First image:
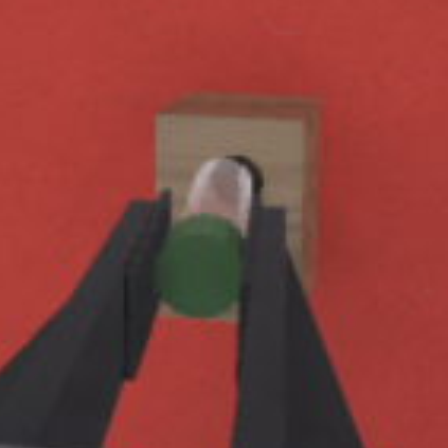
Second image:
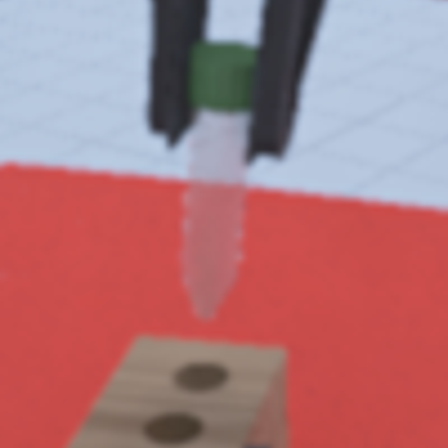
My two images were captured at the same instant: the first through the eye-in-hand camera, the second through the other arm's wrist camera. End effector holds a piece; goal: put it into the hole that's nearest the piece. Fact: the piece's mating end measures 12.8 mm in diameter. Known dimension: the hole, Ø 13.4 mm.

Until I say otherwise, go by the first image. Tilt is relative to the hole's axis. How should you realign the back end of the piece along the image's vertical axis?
Tilt it up
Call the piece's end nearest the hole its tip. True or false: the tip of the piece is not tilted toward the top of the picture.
False
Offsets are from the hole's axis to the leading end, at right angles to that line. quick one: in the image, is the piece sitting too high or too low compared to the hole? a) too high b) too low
a
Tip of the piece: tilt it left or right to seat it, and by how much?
Right by 8°
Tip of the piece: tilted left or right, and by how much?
Left by 8°
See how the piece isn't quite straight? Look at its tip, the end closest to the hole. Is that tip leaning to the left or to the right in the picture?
Left
